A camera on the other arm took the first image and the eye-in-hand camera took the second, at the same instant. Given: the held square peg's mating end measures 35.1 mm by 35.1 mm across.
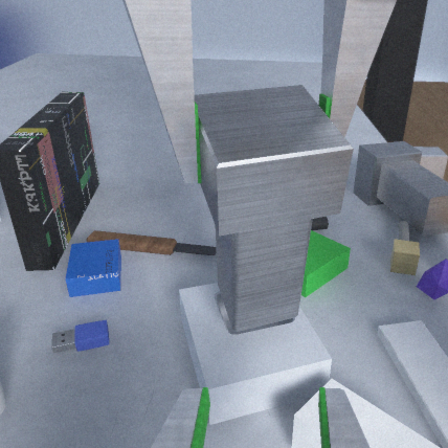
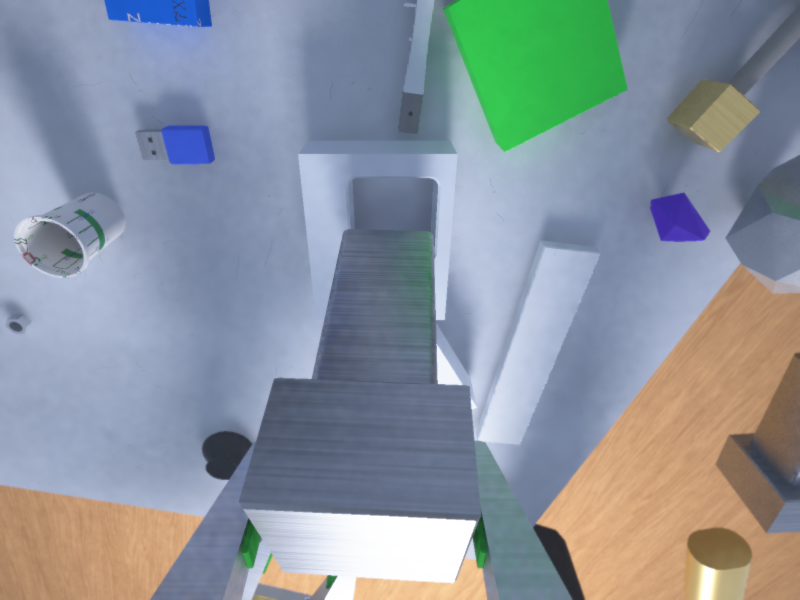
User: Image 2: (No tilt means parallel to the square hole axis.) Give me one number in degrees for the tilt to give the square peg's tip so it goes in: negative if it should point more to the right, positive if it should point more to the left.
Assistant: +3°

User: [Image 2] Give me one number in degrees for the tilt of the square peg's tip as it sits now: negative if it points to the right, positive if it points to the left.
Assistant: -3°

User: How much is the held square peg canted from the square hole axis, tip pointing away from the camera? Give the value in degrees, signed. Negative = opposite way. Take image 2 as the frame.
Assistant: -13

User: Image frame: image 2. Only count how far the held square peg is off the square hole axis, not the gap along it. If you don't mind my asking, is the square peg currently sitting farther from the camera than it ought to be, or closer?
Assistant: farther

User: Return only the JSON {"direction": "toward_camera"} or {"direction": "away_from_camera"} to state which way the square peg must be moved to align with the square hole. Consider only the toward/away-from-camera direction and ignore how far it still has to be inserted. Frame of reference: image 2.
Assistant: {"direction": "toward_camera"}
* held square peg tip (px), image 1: (257, 297)
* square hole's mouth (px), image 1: (253, 306)
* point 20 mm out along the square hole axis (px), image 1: (253, 277)
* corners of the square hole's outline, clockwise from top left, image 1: (214, 293), (273, 282), (295, 320), (230, 334)
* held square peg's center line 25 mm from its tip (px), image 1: (258, 265)
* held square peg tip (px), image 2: (388, 265)
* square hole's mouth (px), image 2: (393, 221)
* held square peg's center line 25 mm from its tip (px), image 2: (384, 309)
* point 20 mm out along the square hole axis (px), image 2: (393, 241)
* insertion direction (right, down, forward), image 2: [0.00, -0.52, 0.85]
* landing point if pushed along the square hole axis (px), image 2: (388, 248)
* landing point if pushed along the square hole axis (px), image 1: (256, 321)

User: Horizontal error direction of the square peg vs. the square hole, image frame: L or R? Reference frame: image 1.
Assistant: R

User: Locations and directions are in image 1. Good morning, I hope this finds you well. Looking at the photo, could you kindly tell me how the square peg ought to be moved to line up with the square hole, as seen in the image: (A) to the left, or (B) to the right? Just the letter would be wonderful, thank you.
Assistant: A
